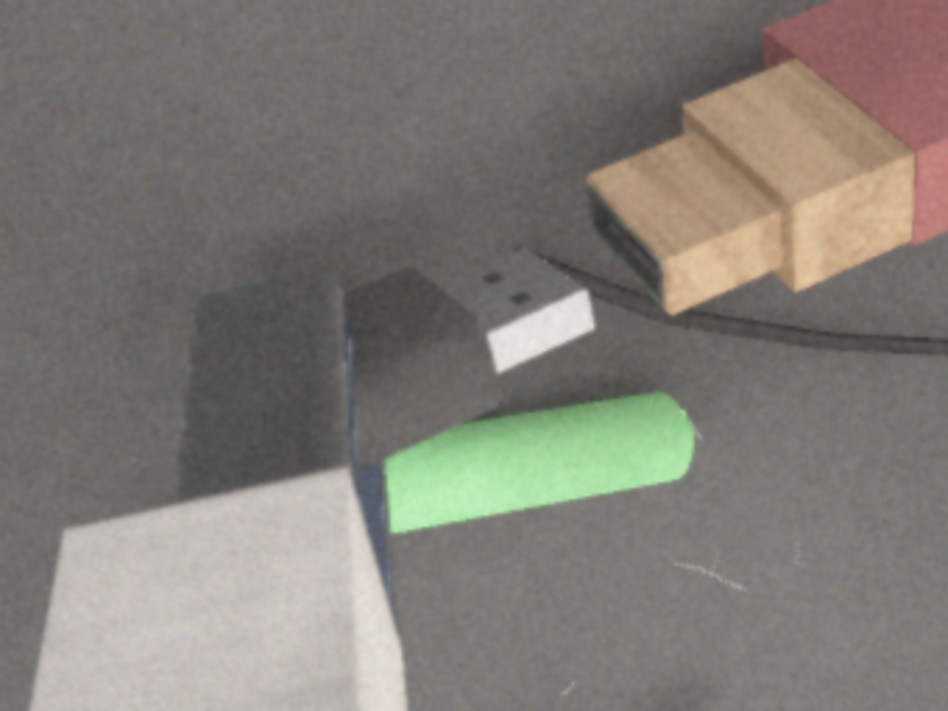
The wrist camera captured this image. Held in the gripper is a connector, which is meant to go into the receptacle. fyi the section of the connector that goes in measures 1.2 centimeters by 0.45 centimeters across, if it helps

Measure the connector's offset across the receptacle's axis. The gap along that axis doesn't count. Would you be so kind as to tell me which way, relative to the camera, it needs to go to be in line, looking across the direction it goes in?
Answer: Toward the camera
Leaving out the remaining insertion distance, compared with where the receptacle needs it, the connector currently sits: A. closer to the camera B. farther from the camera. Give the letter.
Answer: B
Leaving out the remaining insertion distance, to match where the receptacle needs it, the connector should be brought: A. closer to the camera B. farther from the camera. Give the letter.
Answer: A
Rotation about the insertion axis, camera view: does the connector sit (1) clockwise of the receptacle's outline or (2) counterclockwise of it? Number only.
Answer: 2
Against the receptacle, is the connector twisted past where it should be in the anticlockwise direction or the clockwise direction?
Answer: anticlockwise
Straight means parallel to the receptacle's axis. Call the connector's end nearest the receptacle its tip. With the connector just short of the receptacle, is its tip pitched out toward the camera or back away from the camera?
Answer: Back away from the camera
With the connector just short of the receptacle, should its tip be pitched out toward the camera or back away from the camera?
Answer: Out toward the camera
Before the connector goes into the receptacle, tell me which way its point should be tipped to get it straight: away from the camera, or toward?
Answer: Toward
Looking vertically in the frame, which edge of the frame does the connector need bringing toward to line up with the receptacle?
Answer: The top edge
